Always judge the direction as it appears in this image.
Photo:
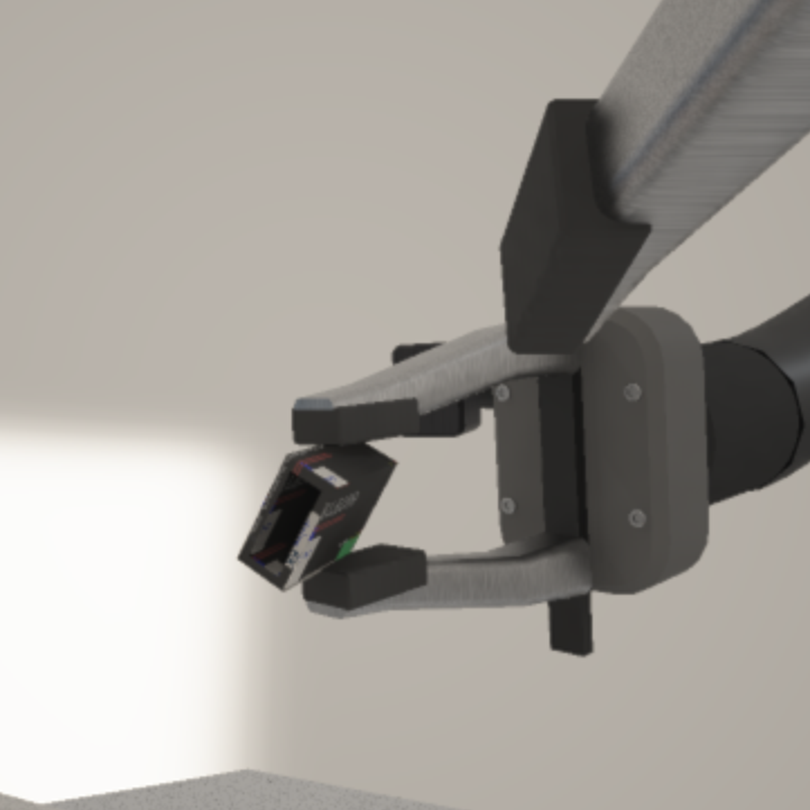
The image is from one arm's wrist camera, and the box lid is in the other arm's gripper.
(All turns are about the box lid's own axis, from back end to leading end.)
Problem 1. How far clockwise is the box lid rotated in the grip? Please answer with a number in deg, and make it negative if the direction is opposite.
32
